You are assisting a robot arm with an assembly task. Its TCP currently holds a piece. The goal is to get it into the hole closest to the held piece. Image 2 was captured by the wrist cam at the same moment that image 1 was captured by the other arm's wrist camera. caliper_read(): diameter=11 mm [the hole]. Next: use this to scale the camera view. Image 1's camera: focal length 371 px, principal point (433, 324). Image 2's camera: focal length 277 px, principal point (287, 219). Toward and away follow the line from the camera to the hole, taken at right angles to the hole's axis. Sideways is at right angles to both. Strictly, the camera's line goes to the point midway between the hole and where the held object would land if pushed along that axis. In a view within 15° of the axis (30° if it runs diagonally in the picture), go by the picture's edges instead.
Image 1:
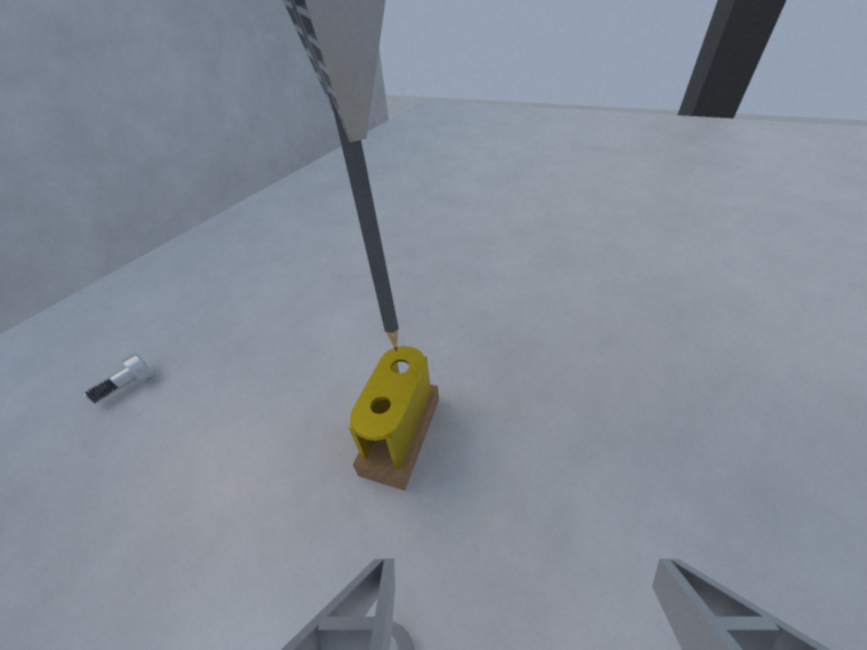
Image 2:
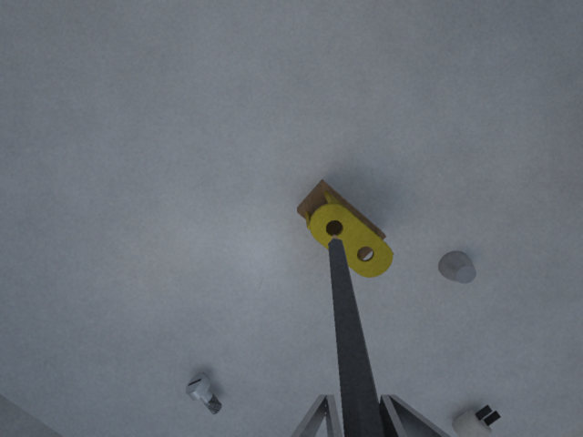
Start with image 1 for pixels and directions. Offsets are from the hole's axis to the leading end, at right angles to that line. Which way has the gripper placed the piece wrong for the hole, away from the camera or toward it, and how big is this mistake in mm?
Away from the camera, 1.6 mm.
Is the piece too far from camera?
Yes
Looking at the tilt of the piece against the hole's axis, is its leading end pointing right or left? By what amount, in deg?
right, 1°
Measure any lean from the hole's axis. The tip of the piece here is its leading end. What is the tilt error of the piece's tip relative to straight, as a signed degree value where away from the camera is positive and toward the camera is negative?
-5°
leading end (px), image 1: (396, 351)
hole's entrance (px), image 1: (399, 365)
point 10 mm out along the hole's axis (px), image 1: (397, 354)
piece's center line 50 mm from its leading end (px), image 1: (380, 276)
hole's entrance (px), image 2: (334, 228)
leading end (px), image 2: (334, 234)
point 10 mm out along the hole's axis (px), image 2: (336, 233)
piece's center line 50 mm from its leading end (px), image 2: (340, 274)
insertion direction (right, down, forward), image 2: [0.02, -0.30, 0.95]
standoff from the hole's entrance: 11.4 mm
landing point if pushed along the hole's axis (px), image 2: (331, 228)
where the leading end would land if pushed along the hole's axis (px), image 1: (399, 363)
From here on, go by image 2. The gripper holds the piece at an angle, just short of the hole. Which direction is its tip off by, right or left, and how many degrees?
Right, 5 degrees
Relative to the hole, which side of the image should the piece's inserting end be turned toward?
Left
